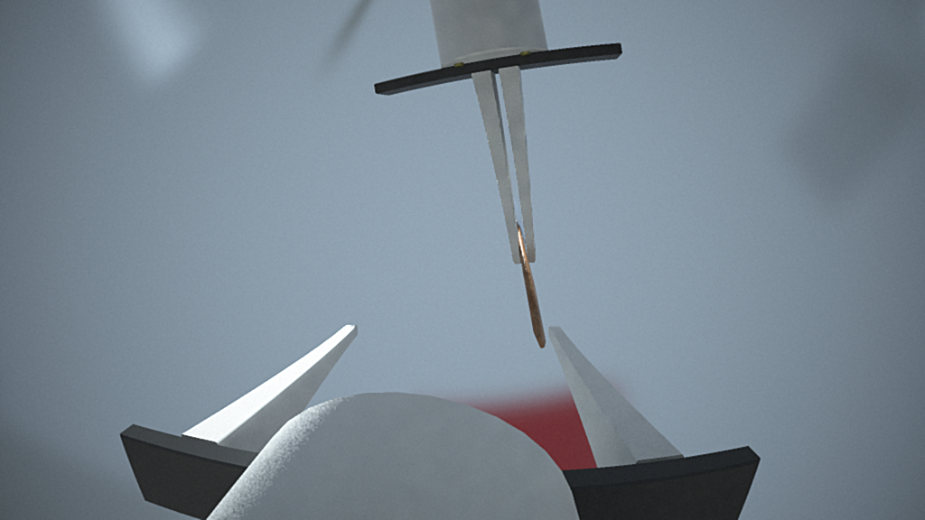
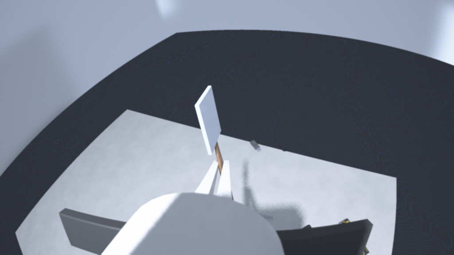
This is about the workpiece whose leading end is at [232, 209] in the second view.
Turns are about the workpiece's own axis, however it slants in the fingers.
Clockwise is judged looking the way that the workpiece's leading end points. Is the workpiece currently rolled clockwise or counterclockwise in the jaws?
clockwise
